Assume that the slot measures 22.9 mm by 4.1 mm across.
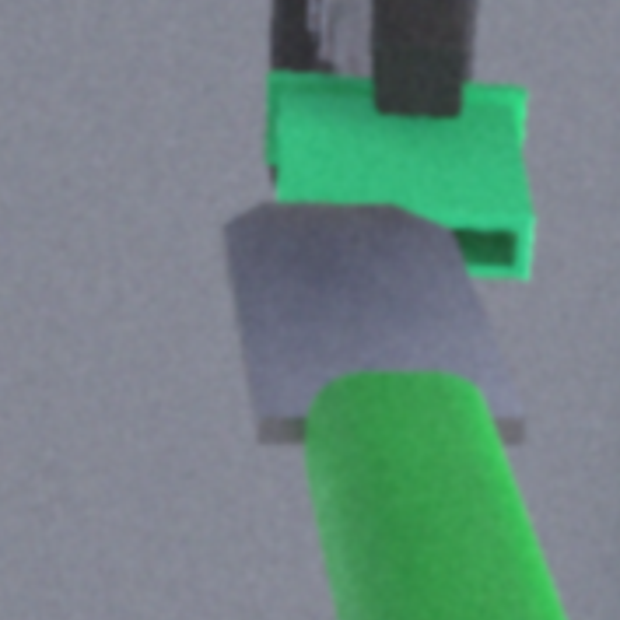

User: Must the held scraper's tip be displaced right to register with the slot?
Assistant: Yes
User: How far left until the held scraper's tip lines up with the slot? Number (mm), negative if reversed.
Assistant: -7.3
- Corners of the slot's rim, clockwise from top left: (292, 219), (518, 230), (515, 267), (291, 257)
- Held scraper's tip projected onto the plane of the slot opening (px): (327, 162)
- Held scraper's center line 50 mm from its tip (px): (393, 431)
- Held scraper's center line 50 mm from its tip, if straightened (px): (334, 464)
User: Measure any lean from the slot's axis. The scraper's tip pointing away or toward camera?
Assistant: away
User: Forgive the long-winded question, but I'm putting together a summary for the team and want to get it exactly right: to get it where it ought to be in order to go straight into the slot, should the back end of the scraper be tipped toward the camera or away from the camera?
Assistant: Away
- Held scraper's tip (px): (328, 208)
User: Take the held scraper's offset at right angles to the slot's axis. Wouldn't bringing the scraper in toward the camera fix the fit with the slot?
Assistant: No
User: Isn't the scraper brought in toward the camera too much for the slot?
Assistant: Yes
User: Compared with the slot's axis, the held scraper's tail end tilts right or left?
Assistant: Right
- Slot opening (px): (405, 243)
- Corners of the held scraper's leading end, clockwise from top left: (263, 201), (392, 203), (392, 215), (263, 213)
